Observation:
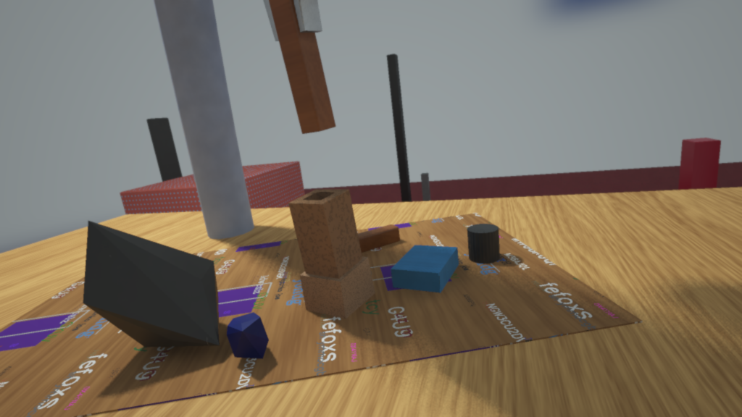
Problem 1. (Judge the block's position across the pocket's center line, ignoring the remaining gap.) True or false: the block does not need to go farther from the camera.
False

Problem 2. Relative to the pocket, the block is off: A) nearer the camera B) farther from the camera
A

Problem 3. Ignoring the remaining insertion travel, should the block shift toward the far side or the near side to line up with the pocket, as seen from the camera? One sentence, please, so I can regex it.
It should shift toward the far side.

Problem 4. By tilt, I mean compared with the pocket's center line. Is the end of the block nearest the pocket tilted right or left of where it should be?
right

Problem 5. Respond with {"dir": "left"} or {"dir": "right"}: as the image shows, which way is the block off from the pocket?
{"dir": "right"}
